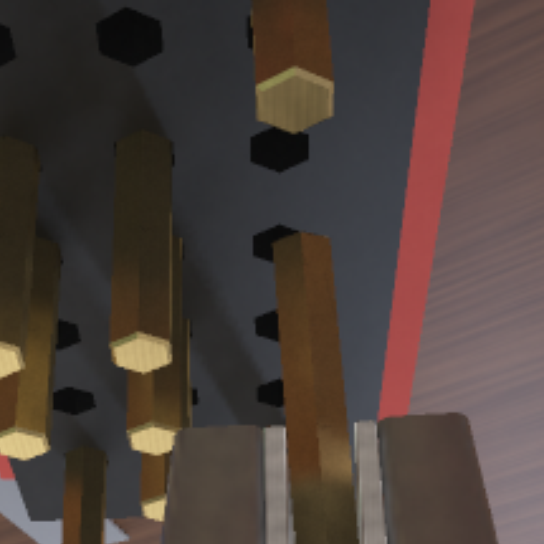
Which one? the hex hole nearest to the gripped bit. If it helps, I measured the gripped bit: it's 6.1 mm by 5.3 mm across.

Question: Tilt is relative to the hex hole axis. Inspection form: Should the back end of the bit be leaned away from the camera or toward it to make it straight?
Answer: The back end should be leaned 9° toward the camera.
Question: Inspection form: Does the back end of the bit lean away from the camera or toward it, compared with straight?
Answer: The back end leans 9° away from the camera.
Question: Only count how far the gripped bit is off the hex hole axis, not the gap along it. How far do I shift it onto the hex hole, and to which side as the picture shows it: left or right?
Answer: 1.5 mm to the left
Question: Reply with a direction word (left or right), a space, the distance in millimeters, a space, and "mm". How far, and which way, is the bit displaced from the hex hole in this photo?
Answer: right 1.5 mm
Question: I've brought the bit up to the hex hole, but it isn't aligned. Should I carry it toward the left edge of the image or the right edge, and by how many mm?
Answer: The left edge, 1.5 mm
